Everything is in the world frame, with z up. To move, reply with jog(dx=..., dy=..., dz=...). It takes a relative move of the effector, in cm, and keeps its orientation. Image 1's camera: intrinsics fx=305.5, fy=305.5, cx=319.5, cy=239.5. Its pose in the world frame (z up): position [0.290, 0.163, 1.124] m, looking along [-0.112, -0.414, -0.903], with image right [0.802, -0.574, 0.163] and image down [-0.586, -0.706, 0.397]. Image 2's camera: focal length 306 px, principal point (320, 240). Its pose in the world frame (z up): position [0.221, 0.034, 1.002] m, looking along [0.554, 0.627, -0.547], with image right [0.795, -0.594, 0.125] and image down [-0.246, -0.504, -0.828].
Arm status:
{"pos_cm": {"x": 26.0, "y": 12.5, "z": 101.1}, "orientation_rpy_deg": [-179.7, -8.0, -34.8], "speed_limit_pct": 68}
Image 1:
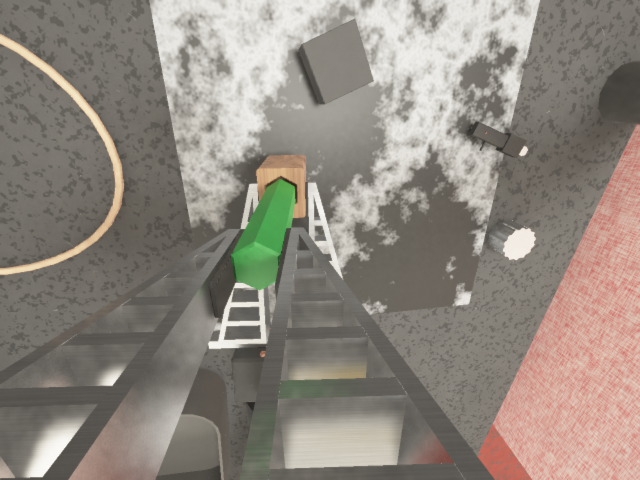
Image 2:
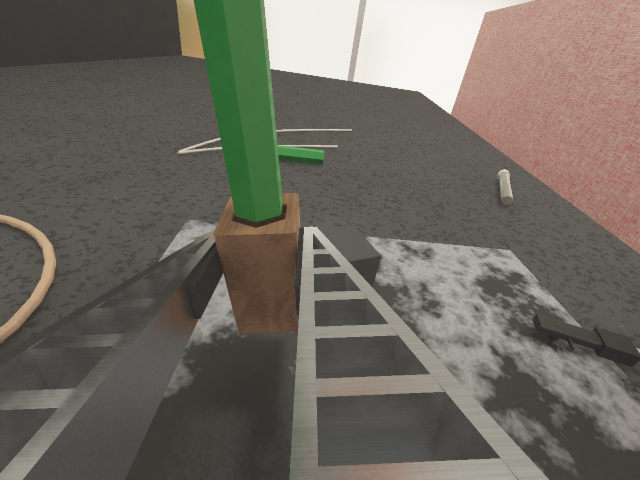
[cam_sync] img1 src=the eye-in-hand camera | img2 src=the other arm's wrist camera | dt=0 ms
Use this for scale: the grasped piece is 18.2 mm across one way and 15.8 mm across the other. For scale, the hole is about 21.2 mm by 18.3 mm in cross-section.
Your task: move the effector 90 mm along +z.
jog(dx=0.0, dy=0.0, dz=9.0)

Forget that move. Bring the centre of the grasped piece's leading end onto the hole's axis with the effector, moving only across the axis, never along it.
jog(dx=0.0, dy=0.0, dz=0.0)
